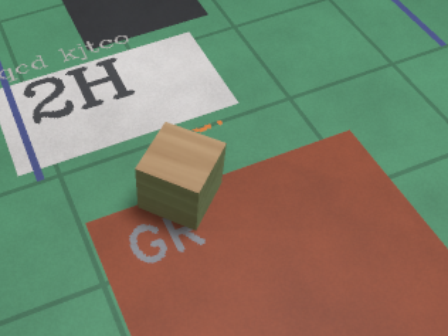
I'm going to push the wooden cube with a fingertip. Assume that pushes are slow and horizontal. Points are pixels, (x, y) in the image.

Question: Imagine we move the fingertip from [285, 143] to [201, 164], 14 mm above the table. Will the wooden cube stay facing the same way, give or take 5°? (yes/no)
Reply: yes
